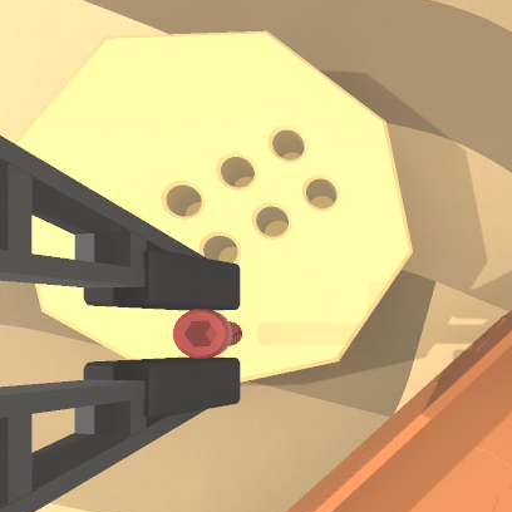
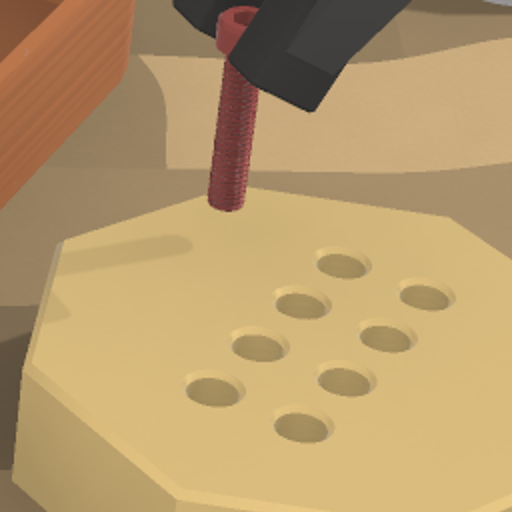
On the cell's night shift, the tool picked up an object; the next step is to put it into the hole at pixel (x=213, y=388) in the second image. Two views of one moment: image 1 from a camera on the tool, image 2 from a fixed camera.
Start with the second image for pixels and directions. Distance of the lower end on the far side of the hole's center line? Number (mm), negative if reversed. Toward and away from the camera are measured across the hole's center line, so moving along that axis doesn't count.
35.4
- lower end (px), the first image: (229, 333)
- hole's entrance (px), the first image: (321, 192)
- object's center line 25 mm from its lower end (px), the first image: (202, 333)
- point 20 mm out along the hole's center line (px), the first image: (319, 165)
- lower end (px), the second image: (225, 202)
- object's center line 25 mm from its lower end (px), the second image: (247, 30)
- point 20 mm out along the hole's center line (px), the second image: (234, 247)
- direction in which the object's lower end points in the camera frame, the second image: [-0.09, 0.77, 0.63]
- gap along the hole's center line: 5.2 mm
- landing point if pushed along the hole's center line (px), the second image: (220, 236)
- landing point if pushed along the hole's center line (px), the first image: (233, 333)
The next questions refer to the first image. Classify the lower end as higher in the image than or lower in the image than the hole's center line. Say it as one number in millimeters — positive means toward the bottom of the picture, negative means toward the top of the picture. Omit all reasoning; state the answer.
30.9
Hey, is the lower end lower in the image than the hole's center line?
yes
